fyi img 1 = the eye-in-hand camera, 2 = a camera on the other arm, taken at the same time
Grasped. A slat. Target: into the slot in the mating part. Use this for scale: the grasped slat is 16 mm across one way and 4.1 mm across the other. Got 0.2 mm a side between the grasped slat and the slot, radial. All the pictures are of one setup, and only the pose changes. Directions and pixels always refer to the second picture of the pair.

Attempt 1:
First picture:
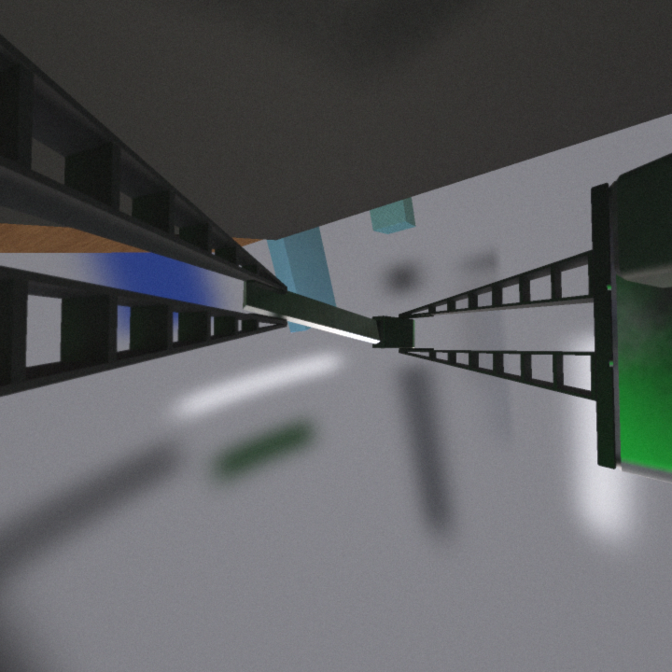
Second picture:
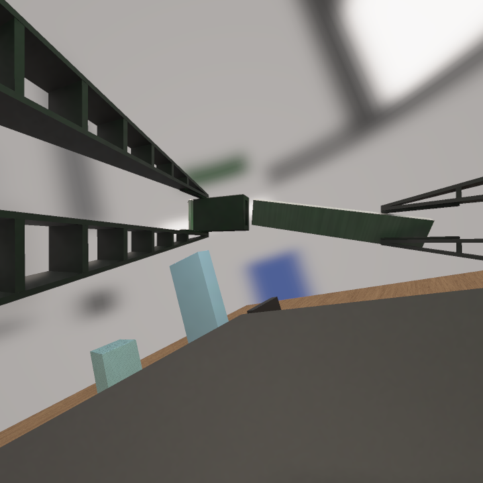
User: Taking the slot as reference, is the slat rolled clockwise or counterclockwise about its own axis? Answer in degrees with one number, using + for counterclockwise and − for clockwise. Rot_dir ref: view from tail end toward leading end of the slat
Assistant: 21
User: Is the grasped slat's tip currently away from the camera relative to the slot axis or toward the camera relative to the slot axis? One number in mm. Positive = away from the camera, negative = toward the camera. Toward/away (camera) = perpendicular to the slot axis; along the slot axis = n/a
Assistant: -2.4
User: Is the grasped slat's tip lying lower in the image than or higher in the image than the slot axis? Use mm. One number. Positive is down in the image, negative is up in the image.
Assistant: -0.4
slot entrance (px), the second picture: [246, 212]

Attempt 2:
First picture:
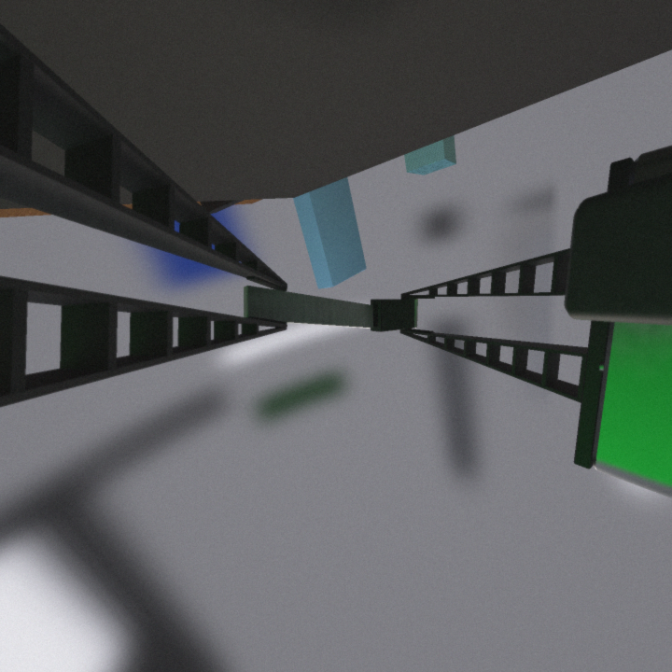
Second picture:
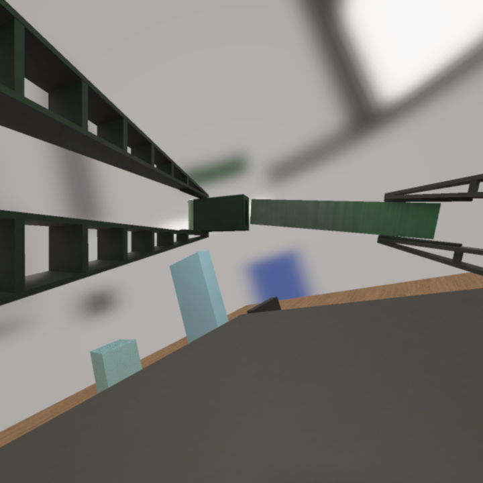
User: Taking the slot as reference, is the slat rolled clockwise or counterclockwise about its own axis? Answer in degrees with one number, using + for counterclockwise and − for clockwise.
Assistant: 8
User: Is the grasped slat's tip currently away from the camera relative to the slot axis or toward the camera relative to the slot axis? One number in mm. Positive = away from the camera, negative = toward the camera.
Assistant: 1.7
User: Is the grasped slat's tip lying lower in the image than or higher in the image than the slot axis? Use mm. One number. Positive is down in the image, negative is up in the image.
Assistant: -0.6
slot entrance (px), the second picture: [246, 212]

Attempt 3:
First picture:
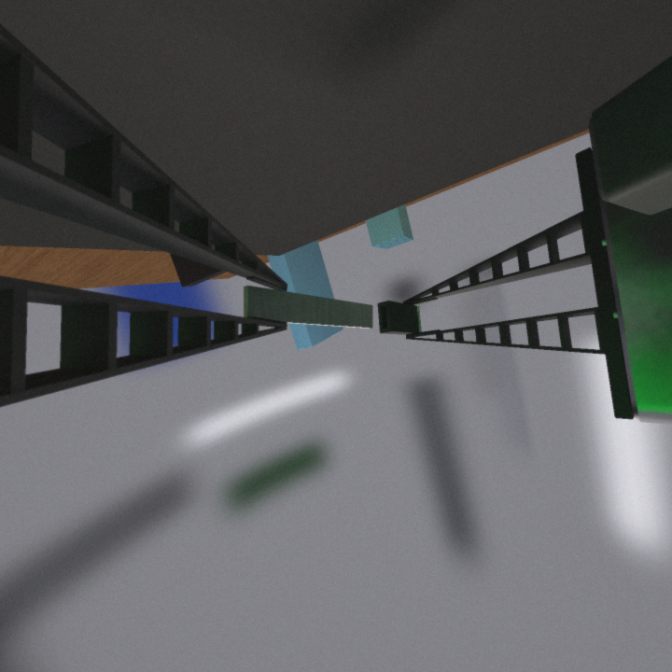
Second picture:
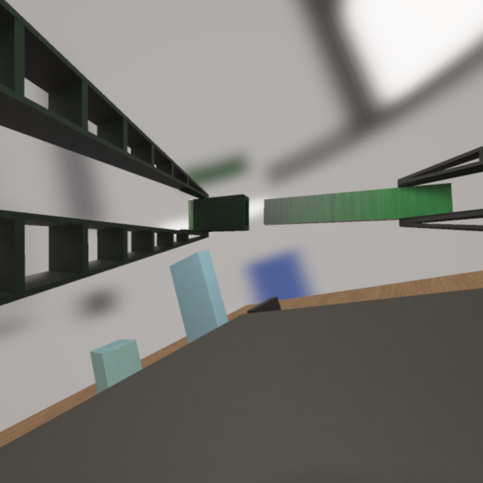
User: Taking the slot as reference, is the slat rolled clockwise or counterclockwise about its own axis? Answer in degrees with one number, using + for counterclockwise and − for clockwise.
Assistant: -5
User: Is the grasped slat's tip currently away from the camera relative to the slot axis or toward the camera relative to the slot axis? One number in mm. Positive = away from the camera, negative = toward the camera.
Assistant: 3.1
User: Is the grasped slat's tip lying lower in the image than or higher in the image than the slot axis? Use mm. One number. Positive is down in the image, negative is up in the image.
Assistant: 0.4
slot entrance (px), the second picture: [246, 212]
